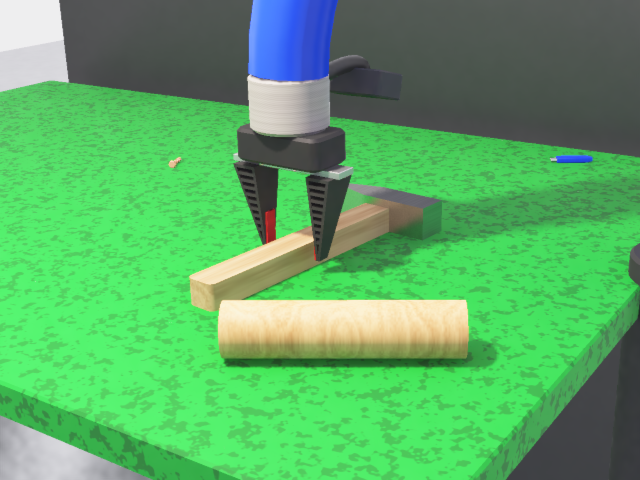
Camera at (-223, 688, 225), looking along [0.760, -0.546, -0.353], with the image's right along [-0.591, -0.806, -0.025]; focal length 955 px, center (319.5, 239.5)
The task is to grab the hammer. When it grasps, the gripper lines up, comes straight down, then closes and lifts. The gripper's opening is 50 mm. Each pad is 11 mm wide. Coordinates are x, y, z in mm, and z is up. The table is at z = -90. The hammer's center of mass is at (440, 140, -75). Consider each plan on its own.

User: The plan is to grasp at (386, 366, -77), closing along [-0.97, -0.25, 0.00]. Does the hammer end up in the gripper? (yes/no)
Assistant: no

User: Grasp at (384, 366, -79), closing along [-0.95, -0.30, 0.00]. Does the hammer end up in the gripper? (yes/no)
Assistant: no

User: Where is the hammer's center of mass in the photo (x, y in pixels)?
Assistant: (380, 214)
